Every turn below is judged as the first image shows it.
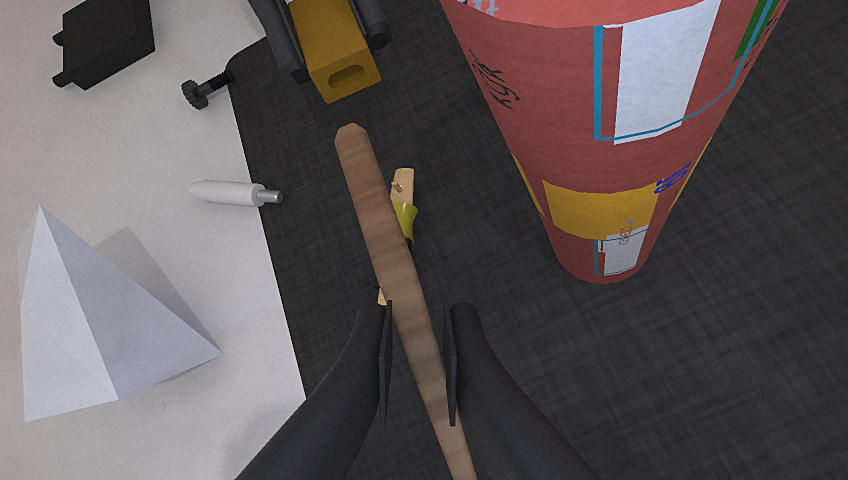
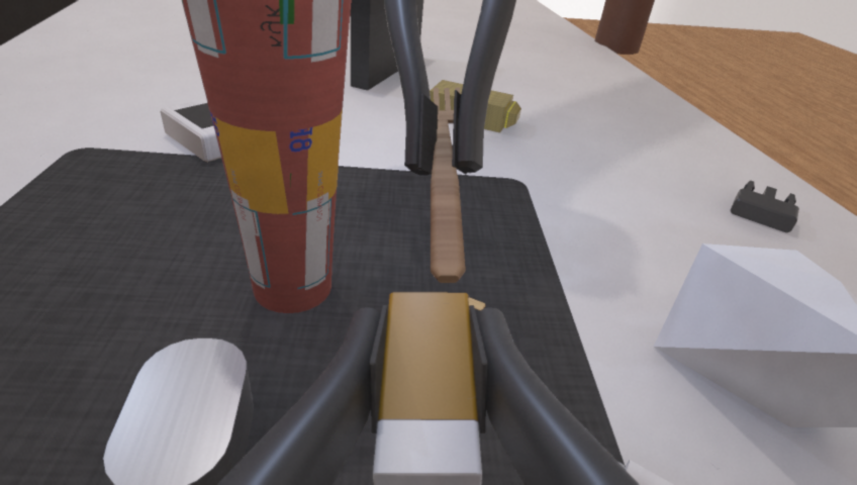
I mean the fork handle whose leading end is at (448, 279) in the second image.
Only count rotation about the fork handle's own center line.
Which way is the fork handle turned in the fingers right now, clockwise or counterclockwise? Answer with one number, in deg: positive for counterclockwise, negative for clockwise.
13
